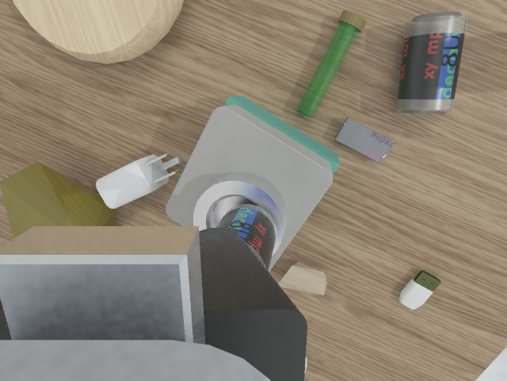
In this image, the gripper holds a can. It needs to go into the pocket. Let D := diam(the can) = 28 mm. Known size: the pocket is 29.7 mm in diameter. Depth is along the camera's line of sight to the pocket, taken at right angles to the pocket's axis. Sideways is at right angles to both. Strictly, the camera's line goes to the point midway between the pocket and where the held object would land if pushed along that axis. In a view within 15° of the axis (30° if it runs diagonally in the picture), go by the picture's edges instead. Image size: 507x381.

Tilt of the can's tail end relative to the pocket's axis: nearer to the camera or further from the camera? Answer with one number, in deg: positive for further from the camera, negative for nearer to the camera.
-1
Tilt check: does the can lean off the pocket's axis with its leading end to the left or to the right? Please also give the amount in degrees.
left, 2 deg
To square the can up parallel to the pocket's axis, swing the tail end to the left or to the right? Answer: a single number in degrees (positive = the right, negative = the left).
-2
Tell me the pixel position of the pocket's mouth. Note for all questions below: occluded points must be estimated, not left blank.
(237, 225)
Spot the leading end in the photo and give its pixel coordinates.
(249, 229)
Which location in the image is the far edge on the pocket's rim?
(224, 247)
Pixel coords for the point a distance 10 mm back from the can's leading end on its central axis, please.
(244, 238)
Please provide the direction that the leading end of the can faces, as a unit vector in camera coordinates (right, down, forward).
[0.17, -0.28, 0.94]
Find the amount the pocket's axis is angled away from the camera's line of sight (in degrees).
29 deg
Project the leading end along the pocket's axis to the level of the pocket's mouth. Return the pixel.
(249, 228)
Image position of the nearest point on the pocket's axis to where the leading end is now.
(236, 226)
